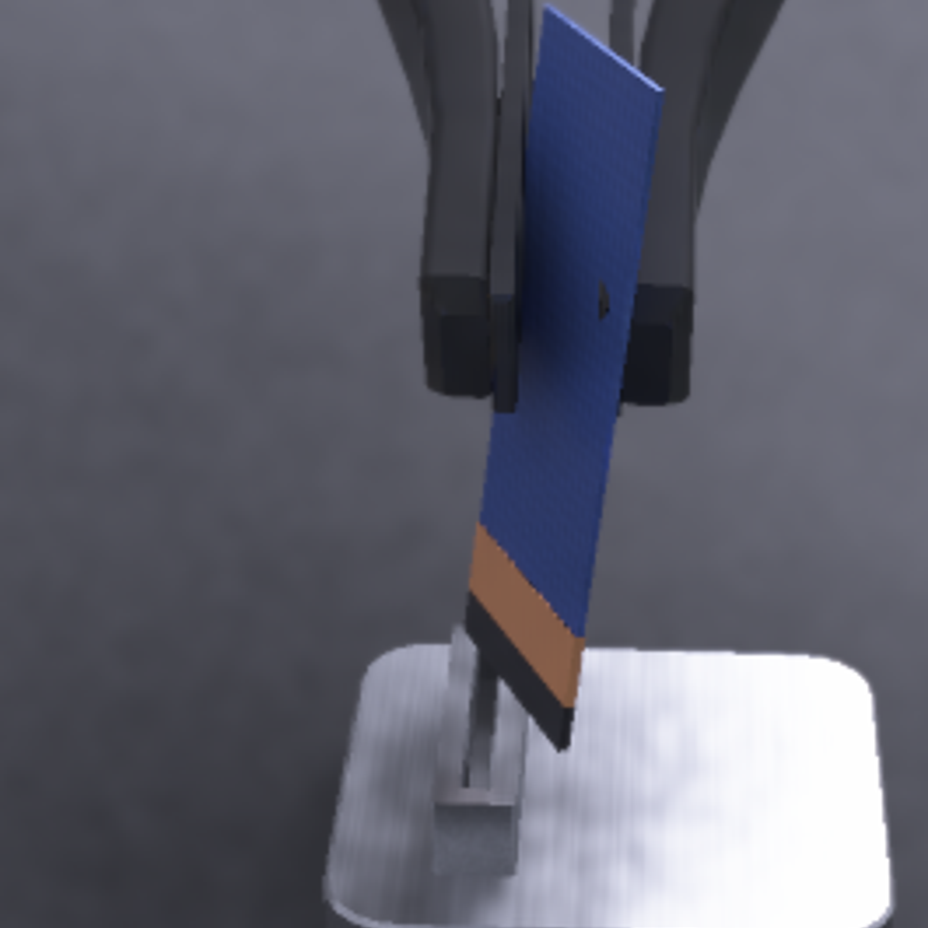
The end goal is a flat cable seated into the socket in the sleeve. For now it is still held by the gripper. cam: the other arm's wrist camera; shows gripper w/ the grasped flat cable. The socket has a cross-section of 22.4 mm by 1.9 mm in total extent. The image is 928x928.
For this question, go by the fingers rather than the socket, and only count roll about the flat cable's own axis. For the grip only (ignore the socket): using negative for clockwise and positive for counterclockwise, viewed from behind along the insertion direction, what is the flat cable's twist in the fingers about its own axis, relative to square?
24°

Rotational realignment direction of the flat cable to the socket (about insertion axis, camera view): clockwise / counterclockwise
clockwise

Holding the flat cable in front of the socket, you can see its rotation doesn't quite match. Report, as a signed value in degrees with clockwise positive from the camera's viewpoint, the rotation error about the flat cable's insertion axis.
-23 degrees

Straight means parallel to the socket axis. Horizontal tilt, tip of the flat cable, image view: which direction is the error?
Left

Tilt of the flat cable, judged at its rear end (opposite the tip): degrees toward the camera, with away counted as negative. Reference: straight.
-6°

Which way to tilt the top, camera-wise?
Toward the camera.

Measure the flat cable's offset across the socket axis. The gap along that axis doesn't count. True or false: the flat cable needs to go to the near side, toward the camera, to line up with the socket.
False

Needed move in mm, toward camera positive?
-5.6 mm

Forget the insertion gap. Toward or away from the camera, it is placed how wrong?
Too much toward the camera

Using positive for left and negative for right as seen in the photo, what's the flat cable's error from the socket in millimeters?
-2.5 mm

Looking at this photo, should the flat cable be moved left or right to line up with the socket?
It should be moved left.

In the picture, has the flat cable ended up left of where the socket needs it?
No
